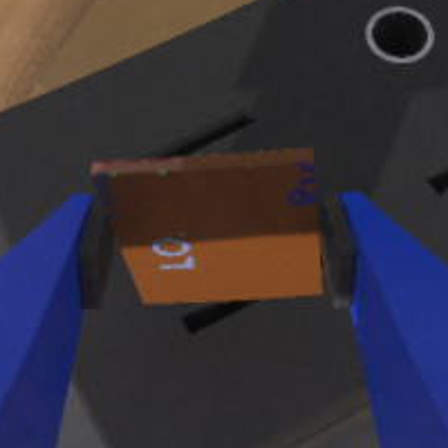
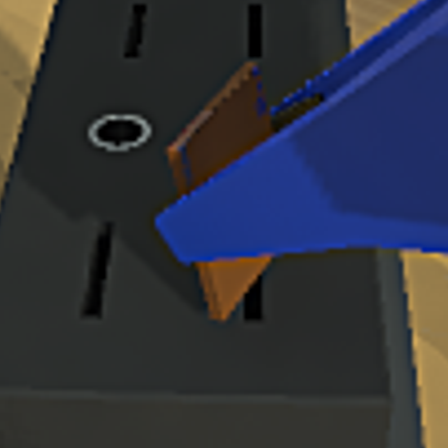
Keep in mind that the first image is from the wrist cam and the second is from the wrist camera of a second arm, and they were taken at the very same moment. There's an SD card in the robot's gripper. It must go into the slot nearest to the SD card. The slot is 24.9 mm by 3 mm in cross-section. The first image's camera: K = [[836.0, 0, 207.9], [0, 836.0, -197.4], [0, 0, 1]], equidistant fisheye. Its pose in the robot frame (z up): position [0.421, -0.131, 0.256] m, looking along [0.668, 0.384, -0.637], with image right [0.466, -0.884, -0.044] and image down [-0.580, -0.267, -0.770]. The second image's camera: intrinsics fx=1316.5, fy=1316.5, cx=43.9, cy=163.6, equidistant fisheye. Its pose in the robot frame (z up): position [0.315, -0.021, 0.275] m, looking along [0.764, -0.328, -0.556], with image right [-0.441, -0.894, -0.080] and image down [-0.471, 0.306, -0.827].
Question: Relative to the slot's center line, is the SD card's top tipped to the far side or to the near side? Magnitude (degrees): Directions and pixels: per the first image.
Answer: 10° to the far side
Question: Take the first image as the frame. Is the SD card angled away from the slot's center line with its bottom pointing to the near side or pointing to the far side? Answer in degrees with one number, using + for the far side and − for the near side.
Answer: -10
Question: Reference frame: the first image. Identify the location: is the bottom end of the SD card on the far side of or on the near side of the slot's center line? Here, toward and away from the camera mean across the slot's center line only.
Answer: near side
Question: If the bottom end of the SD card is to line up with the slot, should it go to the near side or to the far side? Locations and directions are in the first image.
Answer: far side
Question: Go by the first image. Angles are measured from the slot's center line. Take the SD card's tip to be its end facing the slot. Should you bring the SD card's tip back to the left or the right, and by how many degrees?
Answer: The left, 5°
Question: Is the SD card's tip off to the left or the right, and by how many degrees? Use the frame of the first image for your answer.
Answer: The right, 5°
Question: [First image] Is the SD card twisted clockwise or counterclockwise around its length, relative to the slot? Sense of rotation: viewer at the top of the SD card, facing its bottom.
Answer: clockwise
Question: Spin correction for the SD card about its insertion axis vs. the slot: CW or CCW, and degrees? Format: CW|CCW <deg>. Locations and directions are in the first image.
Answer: CCW 28
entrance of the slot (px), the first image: (264, 284)
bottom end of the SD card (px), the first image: (232, 294)
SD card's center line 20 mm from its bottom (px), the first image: (214, 220)
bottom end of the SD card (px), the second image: (254, 273)
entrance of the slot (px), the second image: (254, 270)
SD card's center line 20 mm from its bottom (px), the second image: (230, 170)
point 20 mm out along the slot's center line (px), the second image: (255, 170)
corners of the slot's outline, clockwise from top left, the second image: (245, 225), (263, 225), (262, 320), (243, 320)
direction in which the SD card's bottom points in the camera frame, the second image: [0.27, 0.82, 0.50]
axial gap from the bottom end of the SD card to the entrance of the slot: 4 mm
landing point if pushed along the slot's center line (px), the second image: (254, 290)
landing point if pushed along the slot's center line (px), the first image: (233, 301)
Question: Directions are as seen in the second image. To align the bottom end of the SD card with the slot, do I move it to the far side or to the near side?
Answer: far side
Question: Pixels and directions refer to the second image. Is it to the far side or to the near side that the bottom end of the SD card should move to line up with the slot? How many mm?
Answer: 5 mm to the far side
